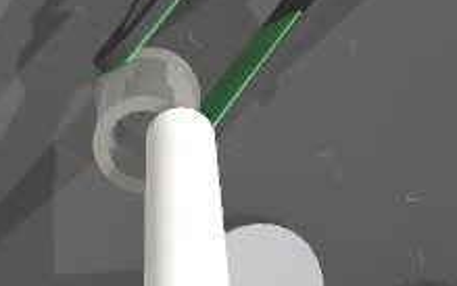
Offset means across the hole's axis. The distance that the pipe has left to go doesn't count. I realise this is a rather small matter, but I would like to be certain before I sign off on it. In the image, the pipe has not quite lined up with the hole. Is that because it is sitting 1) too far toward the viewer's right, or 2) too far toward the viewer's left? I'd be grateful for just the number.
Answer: 1
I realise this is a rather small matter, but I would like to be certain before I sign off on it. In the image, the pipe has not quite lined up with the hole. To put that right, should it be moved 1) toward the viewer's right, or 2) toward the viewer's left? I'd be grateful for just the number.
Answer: 2
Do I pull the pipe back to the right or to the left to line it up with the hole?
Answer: left
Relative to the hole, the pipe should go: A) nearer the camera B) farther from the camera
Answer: B
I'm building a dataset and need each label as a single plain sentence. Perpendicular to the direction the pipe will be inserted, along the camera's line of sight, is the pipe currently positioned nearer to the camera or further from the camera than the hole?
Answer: It is positioned nearer to the camera.
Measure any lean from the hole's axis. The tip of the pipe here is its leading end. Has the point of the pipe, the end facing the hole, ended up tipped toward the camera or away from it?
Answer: Toward the camera
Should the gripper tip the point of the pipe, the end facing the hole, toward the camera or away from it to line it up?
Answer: Away from it
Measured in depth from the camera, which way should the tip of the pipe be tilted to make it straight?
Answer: Away from the camera
